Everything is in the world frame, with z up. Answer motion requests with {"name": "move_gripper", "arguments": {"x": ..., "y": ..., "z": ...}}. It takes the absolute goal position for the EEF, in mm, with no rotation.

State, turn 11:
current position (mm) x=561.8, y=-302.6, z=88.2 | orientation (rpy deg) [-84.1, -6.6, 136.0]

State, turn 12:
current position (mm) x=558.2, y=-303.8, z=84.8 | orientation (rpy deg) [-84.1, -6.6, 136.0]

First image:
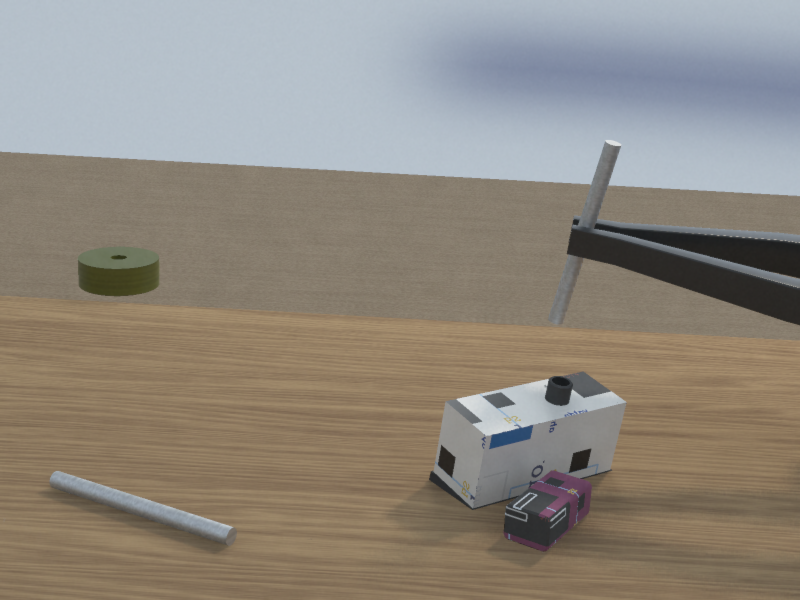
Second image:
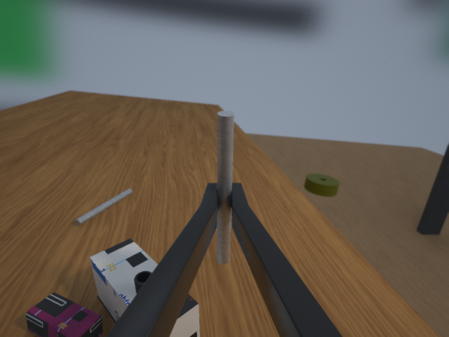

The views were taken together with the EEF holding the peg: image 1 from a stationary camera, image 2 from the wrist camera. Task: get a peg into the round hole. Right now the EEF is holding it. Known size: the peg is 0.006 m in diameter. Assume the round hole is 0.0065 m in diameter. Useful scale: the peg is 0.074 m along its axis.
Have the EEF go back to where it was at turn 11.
{"name": "move_gripper", "arguments": {"x": 561.8, "y": -302.6, "z": 88.2}}
